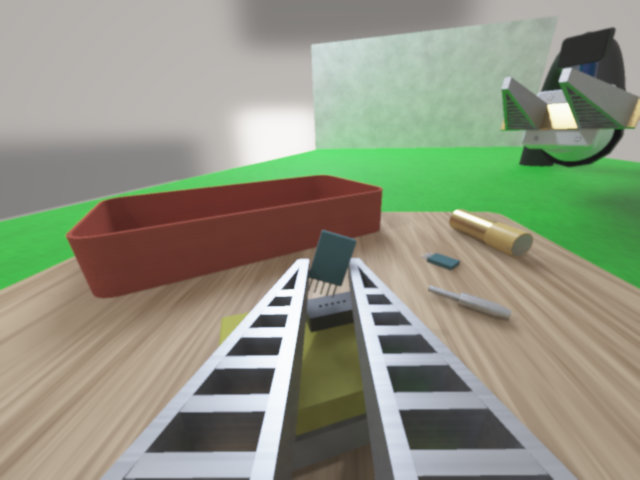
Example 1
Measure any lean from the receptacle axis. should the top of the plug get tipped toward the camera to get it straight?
yes
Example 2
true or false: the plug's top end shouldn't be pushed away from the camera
true
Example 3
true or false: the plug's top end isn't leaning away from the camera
false
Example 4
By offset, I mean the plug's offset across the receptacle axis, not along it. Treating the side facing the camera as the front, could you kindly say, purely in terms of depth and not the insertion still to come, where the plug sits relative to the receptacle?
Behind it
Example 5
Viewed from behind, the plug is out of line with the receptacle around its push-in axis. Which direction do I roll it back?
Counterclockwise
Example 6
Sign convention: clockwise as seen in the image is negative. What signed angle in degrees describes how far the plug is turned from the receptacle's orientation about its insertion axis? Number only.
-17
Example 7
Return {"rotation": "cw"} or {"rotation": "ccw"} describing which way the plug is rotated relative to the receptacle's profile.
{"rotation": "cw"}
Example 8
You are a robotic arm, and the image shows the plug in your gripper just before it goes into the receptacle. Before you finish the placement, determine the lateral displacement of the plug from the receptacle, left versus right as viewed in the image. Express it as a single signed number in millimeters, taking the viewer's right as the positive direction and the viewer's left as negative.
-4.8 mm
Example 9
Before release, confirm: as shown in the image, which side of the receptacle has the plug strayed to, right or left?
Left
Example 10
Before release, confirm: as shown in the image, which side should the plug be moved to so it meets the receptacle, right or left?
Right
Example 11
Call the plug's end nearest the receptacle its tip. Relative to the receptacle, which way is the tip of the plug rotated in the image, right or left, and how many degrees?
Left, 18 degrees
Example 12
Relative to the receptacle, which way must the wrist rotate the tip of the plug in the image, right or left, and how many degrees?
Right, 18 degrees
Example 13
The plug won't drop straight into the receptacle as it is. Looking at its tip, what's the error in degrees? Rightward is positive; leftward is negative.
-18°
